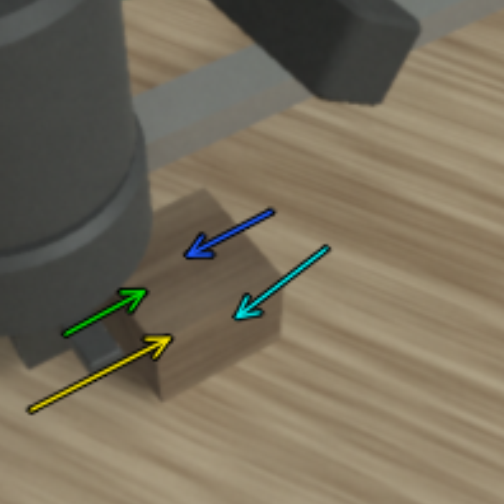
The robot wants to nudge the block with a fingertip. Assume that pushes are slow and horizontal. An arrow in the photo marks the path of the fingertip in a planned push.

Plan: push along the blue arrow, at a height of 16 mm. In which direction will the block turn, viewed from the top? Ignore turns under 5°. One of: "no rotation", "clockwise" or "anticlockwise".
anticlockwise
